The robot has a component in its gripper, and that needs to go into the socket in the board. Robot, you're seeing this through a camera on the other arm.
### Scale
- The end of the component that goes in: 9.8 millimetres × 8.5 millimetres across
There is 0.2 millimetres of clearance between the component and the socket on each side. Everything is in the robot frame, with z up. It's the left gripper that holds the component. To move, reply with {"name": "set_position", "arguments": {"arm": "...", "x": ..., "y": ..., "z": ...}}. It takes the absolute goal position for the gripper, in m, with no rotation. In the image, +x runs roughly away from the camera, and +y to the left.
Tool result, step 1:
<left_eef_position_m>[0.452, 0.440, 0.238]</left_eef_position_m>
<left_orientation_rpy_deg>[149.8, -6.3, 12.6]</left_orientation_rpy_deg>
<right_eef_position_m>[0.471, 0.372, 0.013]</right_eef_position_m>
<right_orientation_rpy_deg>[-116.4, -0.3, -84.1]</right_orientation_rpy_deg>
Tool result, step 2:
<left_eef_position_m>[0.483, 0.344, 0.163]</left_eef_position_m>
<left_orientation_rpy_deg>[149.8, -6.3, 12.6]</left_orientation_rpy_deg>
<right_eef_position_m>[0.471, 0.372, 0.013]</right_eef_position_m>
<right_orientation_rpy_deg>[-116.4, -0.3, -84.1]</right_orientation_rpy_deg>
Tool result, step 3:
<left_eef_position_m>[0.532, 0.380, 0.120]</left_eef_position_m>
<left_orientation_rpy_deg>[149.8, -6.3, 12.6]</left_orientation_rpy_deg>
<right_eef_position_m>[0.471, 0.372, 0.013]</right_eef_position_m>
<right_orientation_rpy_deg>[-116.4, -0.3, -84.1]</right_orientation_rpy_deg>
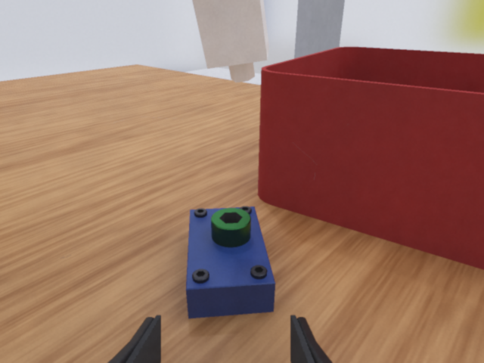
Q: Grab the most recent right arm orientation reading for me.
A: [-116.4, -0.3, -84.1]
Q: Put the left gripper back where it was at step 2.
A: {"name": "set_position", "arguments": {"arm": "left", "x": 0.483, "y": 0.344, "z": 0.163}}
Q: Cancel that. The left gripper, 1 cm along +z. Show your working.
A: Now at [0.532, 0.380, 0.120]
Move by [0.000, 0.000, 0.010]
x: 0.532 + 0.000 = 0.532
y: 0.380 + 0.000 = 0.380
z: 0.120 + 0.010 = 0.130
Answer: {"name": "set_position", "arguments": {"arm": "left", "x": 0.532, "y": 0.380, "z": 0.130}}
